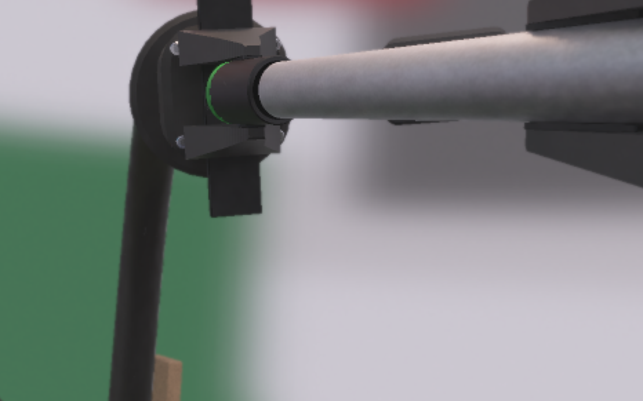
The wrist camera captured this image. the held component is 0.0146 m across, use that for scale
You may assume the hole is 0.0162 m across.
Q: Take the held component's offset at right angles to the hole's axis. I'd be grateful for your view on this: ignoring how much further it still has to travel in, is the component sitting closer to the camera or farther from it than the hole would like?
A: closer
